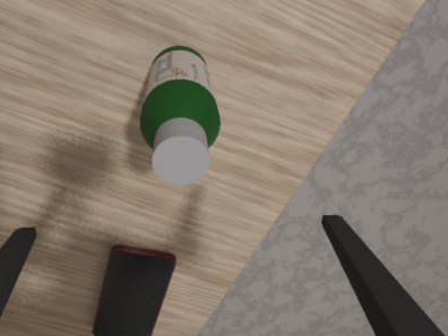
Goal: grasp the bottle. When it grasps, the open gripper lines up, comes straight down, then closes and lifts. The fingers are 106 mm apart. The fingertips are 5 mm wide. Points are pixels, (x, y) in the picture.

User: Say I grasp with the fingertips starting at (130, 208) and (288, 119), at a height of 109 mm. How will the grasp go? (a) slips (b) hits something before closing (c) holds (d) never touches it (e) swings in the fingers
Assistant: d
